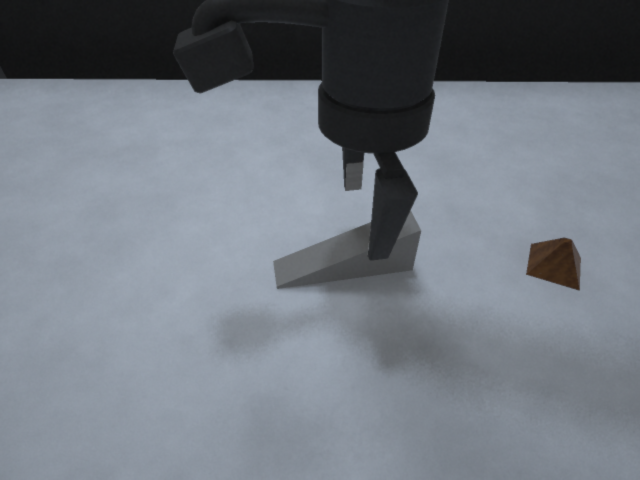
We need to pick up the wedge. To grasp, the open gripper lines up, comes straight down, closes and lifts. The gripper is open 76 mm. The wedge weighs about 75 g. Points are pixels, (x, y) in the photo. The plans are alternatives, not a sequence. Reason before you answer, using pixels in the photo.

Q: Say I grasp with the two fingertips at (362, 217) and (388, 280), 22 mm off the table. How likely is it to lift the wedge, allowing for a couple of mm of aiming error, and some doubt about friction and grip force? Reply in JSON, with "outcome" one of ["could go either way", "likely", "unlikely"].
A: Way in: clear.
The fingers overlap it by 15 mm from their tips.
Width at the pads: 28 mm
Once gripped, the pads press on it head-on.
Weight: about 75 g
Center of mass: (362, 251), 9 mm horizontally from the middle of where it's gripped
The pads can hold that.
Answer: {"outcome": "likely"}

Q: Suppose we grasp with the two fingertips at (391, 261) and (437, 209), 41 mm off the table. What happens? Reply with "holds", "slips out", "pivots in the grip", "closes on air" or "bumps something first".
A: Way in: clear.
The fingers overlap it by 4 mm from their tips.
They meet a corner or a slope.
That's too steep for friction to hold.
Answer: slips out
